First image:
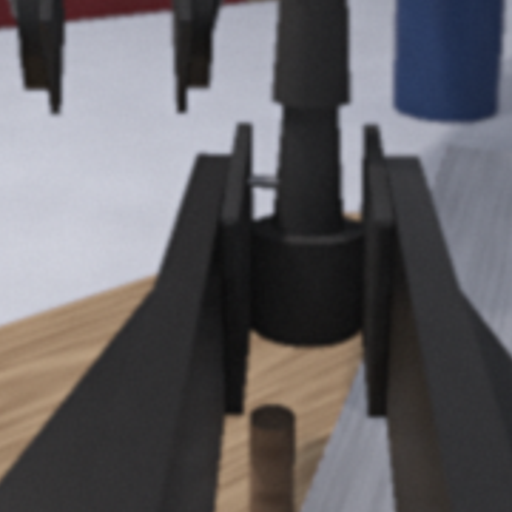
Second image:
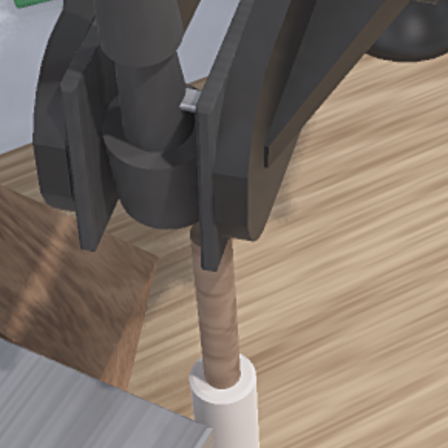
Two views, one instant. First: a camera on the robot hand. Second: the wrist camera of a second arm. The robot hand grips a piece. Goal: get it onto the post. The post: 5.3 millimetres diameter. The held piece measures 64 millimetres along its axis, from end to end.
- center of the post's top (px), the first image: (272, 417)

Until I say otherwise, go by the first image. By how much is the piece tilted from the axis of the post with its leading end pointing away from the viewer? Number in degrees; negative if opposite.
-7.3

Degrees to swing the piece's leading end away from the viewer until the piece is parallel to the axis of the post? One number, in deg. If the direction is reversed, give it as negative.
7.3
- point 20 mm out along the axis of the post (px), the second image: (200, 113)
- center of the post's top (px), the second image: (210, 232)
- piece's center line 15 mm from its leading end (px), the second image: (154, 102)
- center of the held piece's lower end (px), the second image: (171, 187)

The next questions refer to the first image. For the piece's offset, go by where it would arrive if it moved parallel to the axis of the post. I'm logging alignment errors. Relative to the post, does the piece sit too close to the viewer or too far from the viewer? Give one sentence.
It sits too far from the viewer.

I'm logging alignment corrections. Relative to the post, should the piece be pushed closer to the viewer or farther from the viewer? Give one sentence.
It should be pushed closer to the viewer.
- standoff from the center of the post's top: 10.0 mm
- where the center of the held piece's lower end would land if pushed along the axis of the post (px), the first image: (304, 404)
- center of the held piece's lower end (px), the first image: (305, 326)
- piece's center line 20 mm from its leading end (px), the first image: (309, 151)
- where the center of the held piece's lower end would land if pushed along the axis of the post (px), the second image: (178, 243)

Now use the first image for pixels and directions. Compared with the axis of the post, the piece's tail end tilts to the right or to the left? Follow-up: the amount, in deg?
0.6° right

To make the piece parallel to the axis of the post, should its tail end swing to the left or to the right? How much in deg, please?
0.6° left
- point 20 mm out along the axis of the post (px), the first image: (273, 254)

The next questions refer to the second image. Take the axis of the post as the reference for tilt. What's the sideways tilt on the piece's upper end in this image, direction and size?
Left, 2.8°
